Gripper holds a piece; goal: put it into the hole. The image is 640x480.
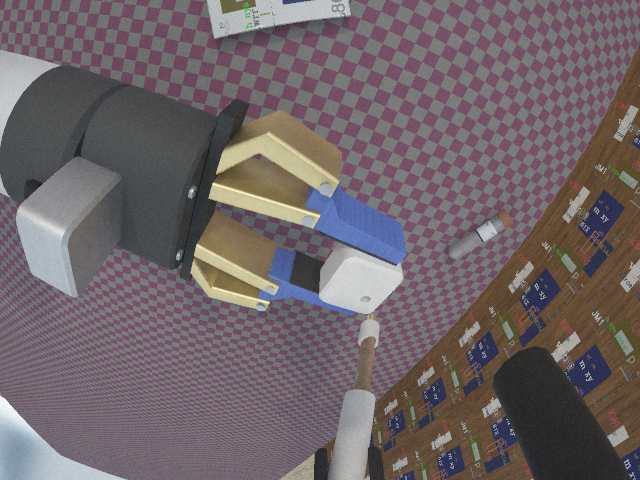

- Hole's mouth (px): (365, 299)
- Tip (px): (371, 317)
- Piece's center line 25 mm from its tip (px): (365, 363)
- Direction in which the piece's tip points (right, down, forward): [0.20, -0.51, 0.84]
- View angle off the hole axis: 52°
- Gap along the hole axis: 7.4 mm
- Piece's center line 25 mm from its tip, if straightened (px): (375, 369)
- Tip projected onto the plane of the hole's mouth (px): (370, 303)

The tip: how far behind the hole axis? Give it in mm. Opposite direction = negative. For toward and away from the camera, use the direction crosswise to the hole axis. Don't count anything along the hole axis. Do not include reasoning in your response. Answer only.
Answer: 3.2

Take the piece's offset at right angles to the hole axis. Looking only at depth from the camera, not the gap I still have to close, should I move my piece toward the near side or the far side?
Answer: Toward the near side.

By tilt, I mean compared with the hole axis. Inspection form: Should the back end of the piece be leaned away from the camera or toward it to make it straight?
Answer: The back end should be leaned 12° away from the camera.

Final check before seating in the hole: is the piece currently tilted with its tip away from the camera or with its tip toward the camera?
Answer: It is tilted with its tip 12° away from the camera.

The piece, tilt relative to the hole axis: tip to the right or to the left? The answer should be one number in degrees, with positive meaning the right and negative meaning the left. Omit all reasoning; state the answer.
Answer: 8

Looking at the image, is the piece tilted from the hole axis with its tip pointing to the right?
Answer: Yes
